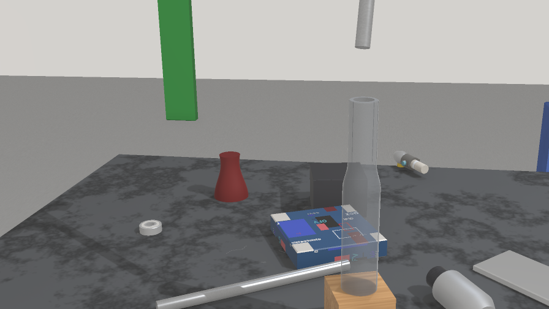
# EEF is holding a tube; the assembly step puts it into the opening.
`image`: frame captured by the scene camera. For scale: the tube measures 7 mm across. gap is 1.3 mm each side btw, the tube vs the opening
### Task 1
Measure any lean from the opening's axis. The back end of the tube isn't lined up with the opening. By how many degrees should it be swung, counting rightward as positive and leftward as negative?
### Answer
-4°

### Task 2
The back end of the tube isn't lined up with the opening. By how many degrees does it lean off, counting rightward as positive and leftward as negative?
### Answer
+4°

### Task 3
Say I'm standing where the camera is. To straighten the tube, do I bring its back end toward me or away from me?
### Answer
Toward

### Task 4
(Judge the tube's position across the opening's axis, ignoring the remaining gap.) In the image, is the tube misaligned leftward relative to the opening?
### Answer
Yes

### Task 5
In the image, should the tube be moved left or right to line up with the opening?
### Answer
Right

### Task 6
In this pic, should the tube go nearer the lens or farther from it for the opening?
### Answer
Nearer

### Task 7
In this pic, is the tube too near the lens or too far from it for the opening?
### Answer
Too far

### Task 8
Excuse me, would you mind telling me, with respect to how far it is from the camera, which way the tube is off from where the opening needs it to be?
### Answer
Too far from the camera
